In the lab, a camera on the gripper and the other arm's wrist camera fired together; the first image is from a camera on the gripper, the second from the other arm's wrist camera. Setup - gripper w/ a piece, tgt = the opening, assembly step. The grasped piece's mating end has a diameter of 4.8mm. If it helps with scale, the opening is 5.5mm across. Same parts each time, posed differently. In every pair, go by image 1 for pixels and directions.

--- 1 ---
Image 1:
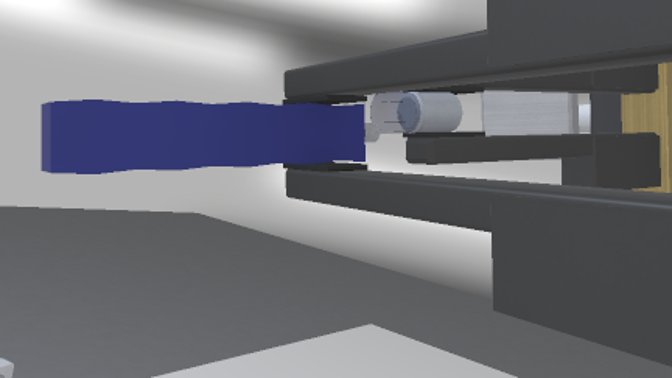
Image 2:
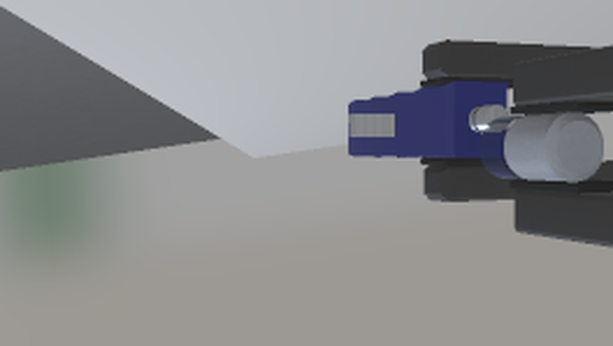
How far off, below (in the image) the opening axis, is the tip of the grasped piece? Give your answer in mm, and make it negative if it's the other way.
5.2
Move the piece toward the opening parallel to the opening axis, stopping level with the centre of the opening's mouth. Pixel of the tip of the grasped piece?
[381, 132]
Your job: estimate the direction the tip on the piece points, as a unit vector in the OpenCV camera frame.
[0.85, 0.00, 0.53]

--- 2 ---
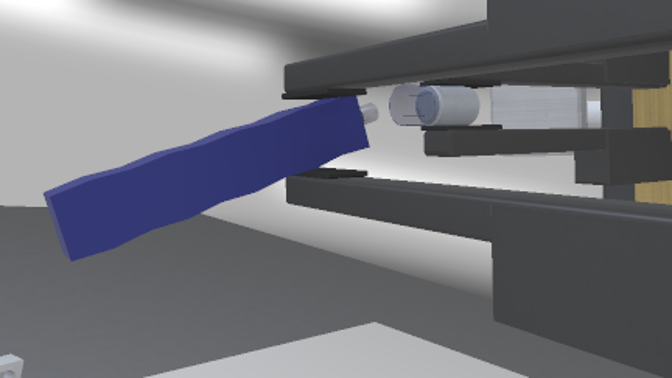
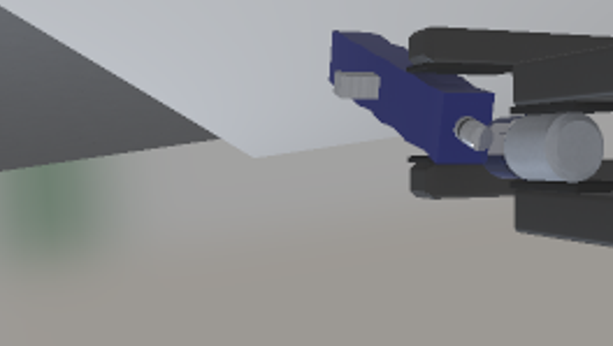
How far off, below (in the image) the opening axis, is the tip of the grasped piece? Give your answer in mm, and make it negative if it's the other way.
1.7
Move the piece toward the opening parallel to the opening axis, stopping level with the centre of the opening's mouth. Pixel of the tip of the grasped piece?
[401, 111]
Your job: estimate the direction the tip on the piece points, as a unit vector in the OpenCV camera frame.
[0.83, -0.29, 0.47]

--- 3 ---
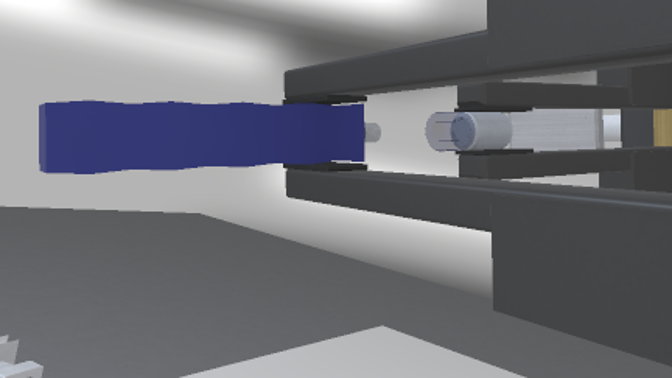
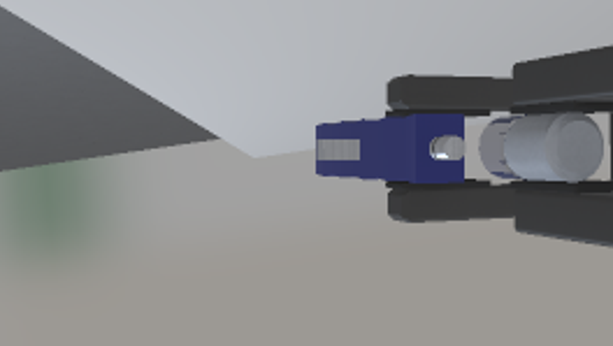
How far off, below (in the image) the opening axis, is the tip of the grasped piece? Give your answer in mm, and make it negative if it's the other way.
0.0
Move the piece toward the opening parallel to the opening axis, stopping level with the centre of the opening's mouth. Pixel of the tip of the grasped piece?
[438, 131]
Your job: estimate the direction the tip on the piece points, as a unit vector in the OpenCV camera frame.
[0.87, -0.01, 0.49]
